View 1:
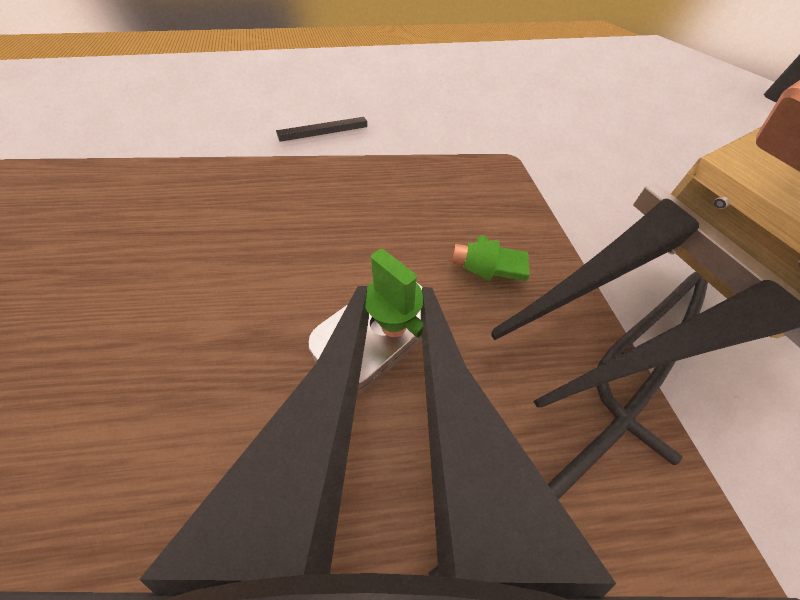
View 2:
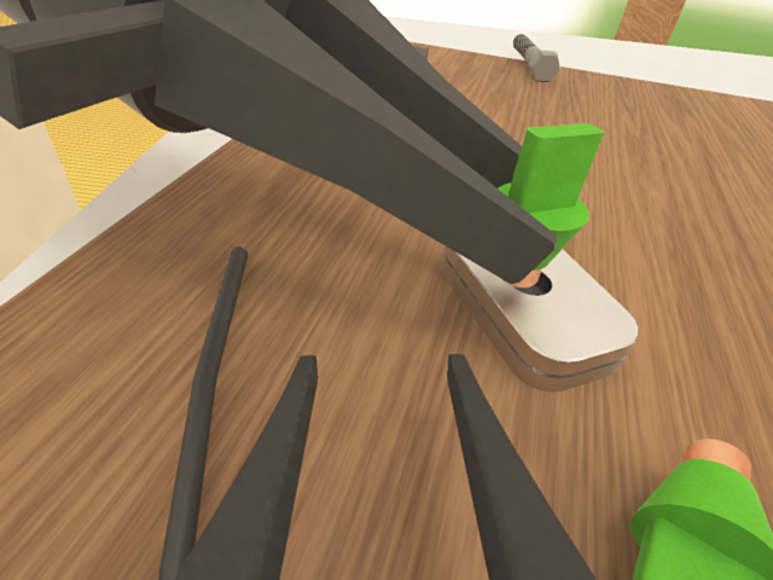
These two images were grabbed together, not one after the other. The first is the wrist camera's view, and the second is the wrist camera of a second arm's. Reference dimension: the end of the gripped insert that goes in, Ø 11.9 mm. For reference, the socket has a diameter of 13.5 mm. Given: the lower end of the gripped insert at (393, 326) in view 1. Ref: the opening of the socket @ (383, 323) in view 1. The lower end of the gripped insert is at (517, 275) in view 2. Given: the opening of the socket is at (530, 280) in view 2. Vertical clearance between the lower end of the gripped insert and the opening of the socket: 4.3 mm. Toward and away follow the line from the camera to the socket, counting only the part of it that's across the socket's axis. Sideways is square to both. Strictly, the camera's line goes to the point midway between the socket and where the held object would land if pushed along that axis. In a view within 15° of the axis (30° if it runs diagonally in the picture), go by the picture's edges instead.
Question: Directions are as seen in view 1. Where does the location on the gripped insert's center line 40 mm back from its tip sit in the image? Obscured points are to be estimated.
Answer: (393, 271)

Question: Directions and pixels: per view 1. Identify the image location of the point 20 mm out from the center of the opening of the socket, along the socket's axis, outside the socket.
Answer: (383, 299)

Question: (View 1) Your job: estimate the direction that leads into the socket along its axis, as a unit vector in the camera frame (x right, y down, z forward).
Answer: [-0.05, 0.61, 0.79]

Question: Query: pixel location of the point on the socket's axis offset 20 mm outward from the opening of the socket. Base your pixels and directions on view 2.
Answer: (550, 225)

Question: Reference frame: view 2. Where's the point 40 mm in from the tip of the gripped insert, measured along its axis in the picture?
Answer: (561, 143)

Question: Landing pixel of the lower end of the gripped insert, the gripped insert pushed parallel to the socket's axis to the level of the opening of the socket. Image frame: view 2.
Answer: (513, 286)

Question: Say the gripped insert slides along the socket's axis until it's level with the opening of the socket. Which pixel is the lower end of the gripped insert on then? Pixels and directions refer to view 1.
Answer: (393, 330)

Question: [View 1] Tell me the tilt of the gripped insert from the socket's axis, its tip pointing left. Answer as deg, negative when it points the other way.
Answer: -2

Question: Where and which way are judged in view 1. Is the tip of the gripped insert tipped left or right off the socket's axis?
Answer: right

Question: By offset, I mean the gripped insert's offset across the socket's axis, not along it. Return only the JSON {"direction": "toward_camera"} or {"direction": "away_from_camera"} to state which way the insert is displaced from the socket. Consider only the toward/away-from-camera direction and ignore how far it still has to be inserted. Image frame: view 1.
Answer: {"direction": "toward_camera"}
